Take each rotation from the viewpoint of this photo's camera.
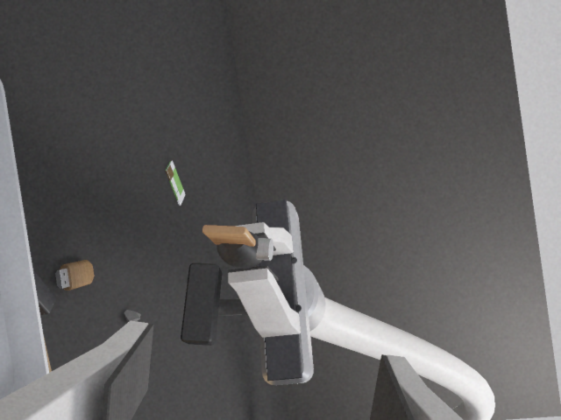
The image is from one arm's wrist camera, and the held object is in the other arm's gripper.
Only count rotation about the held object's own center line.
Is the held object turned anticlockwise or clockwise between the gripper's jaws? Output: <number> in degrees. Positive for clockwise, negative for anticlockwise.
+10
